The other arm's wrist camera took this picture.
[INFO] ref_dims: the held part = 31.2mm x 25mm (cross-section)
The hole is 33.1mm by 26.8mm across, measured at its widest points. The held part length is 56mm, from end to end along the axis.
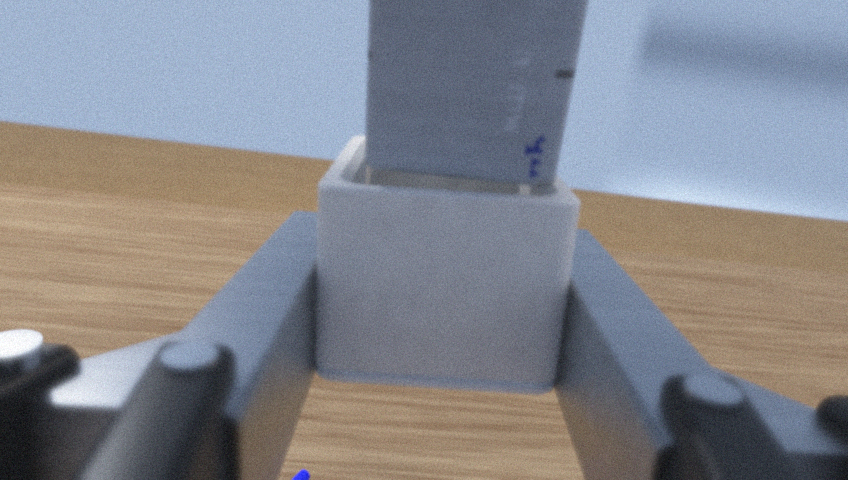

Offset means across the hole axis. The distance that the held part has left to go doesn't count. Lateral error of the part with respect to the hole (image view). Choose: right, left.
Right

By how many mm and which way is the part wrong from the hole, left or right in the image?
2 mm right

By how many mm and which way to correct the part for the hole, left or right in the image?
2 mm left

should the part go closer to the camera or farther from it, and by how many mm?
farther from the camera, 2 mm

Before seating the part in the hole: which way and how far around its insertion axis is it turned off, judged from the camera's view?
clockwise 4°

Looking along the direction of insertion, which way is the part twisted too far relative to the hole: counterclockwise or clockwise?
clockwise

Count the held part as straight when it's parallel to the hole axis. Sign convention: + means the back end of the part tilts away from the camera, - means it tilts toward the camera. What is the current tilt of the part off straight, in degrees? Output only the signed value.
-10

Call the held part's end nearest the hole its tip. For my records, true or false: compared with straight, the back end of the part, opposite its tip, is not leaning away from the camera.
True
